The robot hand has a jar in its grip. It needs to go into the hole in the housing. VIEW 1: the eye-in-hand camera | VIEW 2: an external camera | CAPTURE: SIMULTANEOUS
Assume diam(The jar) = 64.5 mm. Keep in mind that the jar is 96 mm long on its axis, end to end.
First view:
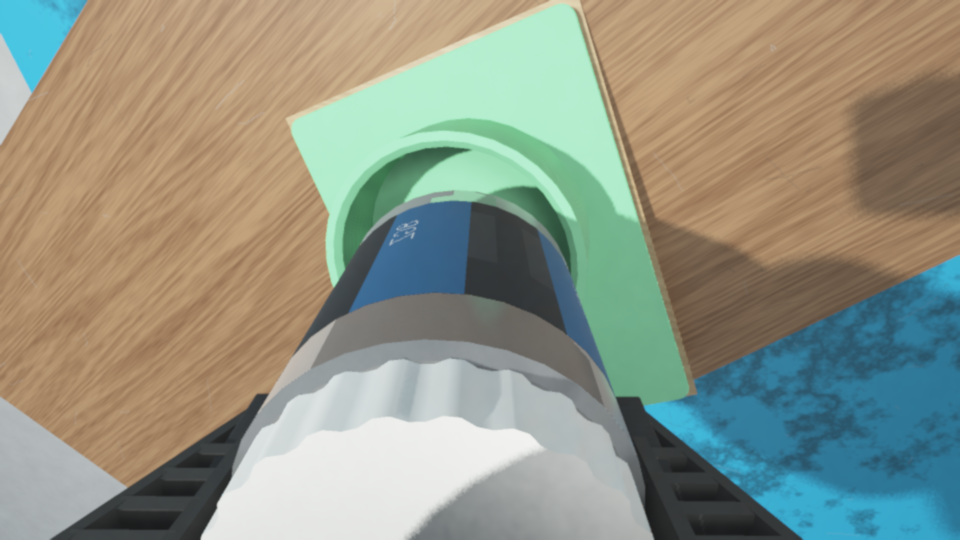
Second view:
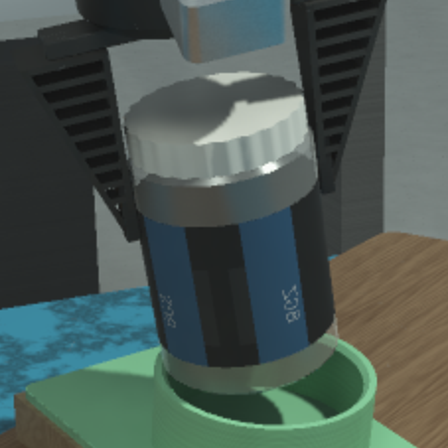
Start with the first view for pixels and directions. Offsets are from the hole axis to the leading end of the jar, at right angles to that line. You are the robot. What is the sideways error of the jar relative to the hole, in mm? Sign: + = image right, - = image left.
+4 mm
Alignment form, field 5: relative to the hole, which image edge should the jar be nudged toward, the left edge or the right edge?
Left edge
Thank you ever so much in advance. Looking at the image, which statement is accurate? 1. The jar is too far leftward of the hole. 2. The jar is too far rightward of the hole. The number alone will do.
2
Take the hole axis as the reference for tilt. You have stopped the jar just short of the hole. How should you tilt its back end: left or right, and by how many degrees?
Left, 12°
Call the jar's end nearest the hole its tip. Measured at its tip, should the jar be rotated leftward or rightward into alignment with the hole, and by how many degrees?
Rightward, 12°
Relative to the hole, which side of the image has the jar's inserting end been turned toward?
Left
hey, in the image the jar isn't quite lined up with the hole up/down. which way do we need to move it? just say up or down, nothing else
up
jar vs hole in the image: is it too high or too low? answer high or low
low
